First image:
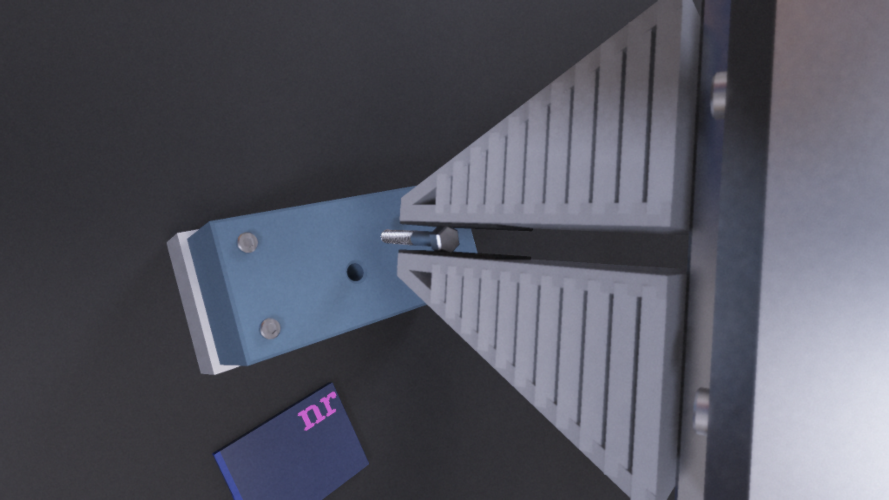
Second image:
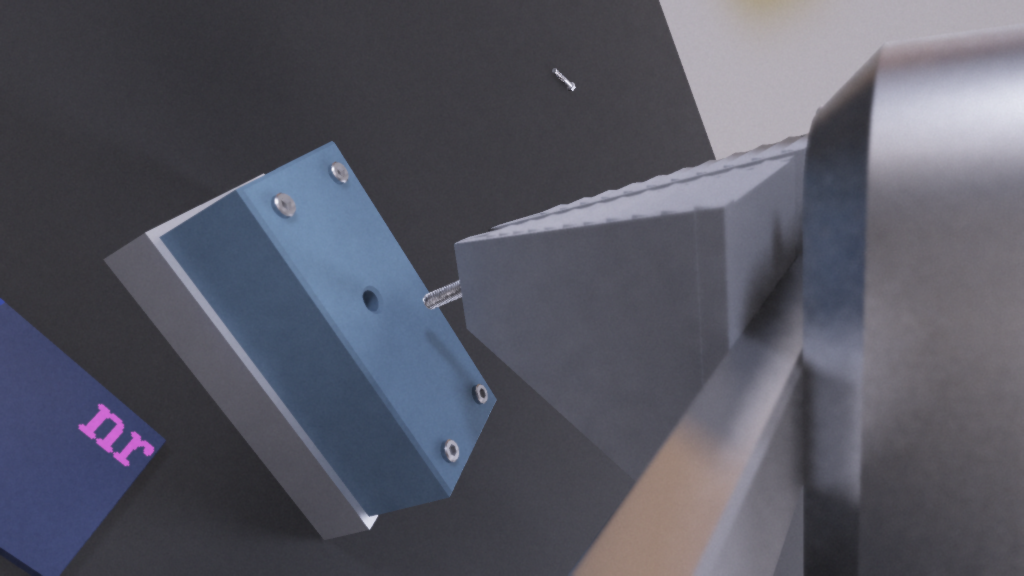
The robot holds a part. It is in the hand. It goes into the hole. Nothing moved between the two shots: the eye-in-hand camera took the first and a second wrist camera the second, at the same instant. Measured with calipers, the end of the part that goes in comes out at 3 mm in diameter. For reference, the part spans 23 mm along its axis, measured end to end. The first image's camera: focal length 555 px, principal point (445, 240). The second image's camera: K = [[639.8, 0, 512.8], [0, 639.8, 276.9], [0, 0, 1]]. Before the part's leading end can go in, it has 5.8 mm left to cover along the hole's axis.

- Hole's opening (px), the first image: (356, 271)
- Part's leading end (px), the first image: (386, 236)
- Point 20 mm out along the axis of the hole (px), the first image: (405, 258)
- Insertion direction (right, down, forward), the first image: [-0.59, 0.17, 0.79]
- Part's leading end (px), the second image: (429, 301)
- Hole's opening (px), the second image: (373, 299)
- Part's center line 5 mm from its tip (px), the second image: (447, 293)
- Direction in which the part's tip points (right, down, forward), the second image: [-0.73, 0.31, 0.61]
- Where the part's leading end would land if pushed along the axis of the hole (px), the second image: (405, 312)
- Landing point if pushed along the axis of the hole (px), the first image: (373, 240)

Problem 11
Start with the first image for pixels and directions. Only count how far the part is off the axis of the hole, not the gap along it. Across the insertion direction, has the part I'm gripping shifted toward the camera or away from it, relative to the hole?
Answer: It has shifted away from the camera.

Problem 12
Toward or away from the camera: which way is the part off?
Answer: Away from the camera

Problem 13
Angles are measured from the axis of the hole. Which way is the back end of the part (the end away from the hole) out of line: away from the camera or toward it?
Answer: Toward it
